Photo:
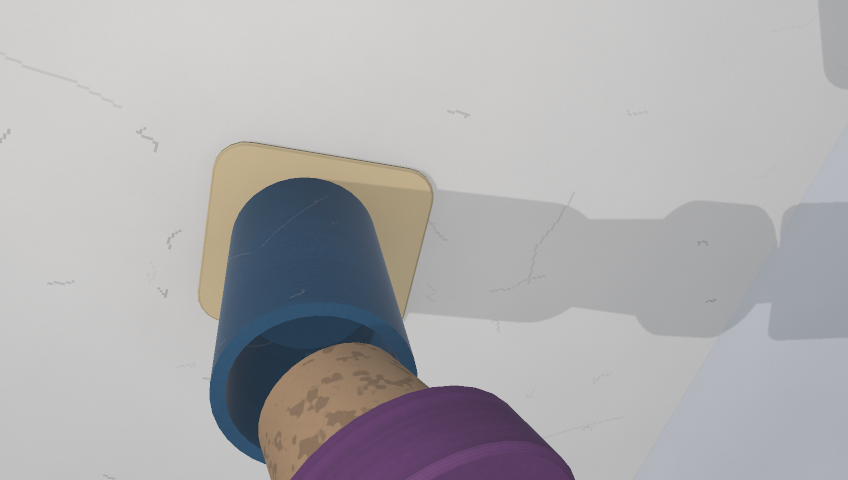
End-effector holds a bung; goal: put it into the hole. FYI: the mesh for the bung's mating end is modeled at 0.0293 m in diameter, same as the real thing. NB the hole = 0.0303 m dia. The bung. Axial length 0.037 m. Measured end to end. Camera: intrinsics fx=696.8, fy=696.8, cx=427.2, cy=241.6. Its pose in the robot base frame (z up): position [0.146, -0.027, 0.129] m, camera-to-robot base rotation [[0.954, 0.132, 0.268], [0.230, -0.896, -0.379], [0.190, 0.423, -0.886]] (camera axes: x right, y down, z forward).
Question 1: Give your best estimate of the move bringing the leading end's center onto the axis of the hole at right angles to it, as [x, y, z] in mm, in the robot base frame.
[-2.4, -1.5, 0.0]

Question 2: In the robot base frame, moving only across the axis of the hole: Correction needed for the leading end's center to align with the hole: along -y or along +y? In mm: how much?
1.5 mm -y

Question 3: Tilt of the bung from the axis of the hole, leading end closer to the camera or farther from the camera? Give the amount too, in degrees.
1° closer

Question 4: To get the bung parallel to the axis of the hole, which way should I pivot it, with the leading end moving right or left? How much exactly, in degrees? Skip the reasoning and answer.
19° right

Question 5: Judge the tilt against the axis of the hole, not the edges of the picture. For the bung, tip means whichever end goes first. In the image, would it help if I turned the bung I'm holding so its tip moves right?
Yes

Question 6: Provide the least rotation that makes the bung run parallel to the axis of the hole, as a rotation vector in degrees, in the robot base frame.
[3, -18, 0]

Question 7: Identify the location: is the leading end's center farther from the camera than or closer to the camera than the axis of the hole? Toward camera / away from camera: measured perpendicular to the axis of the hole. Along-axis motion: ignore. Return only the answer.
Closer

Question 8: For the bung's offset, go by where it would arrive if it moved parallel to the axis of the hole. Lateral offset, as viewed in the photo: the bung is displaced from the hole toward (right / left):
Right

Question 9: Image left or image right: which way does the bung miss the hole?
Image right

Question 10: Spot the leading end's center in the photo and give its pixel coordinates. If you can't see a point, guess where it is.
[334, 410]

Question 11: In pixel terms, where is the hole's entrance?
[316, 391]

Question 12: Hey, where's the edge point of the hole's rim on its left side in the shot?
[226, 403]

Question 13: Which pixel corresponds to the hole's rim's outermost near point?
[308, 316]

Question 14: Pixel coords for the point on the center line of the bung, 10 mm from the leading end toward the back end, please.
[360, 448]

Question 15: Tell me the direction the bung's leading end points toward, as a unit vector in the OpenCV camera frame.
[-0.49, -0.39, 0.78]

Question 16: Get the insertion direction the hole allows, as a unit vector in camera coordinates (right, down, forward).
[-0.19, -0.42, 0.89]

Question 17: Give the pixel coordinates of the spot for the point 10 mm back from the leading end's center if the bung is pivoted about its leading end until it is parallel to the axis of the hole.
[339, 453]

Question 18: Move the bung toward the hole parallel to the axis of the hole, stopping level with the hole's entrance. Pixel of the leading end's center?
[331, 385]
